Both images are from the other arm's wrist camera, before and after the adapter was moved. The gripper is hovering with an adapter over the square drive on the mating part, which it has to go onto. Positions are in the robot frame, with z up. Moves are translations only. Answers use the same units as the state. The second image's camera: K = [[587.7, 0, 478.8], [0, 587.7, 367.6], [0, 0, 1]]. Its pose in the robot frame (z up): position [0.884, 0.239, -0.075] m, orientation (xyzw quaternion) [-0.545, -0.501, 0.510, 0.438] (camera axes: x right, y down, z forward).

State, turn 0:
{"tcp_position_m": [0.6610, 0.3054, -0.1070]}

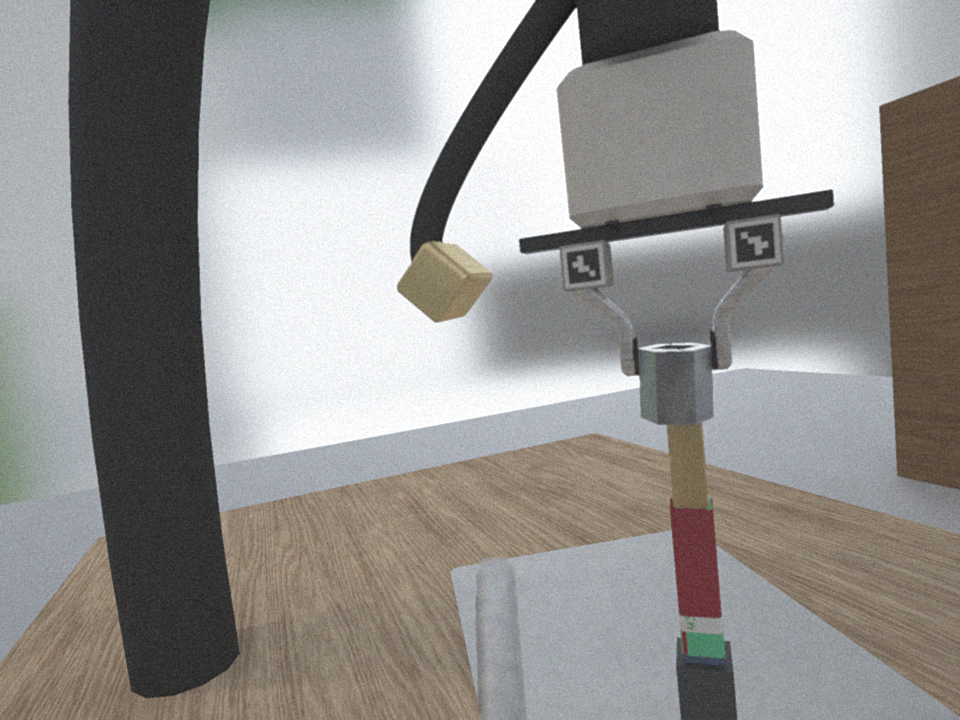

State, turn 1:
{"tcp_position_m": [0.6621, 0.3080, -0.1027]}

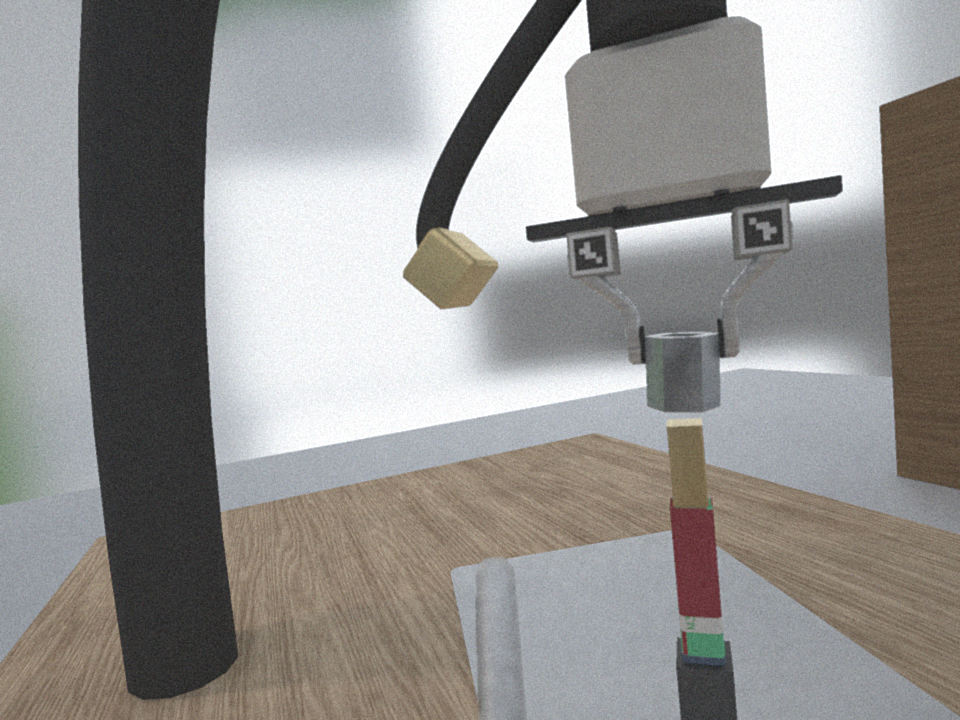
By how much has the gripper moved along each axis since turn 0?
[0.0011, 0.0026, 0.0043]

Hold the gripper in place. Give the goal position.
[0.6621, 0.3080, -0.1027]
